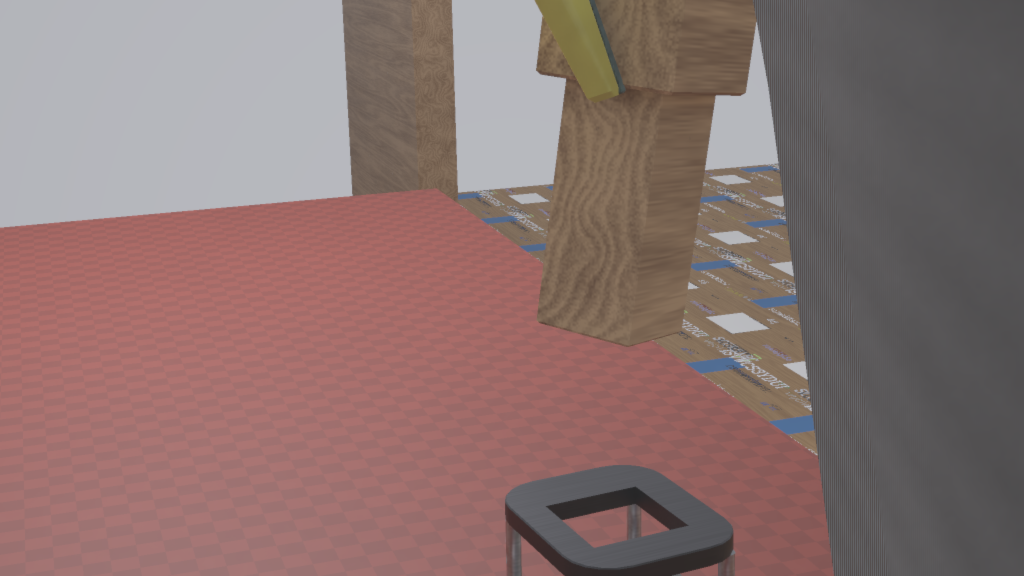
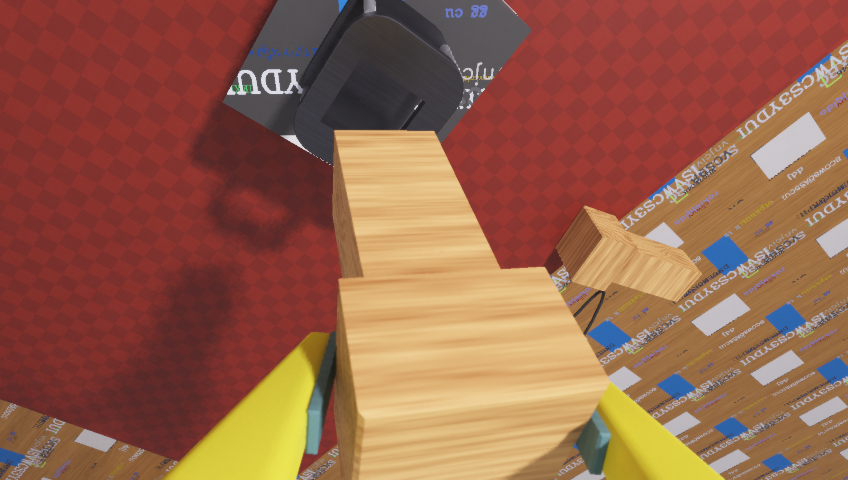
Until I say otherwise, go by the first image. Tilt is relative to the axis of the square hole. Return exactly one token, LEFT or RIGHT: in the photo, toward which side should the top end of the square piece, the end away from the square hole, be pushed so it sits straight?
LEFT

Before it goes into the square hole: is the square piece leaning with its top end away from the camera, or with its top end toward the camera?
away

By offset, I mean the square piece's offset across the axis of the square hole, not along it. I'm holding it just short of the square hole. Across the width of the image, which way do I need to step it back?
To the right.

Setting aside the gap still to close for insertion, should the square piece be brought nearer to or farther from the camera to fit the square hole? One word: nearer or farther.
nearer

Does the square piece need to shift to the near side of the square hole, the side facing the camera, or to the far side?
near
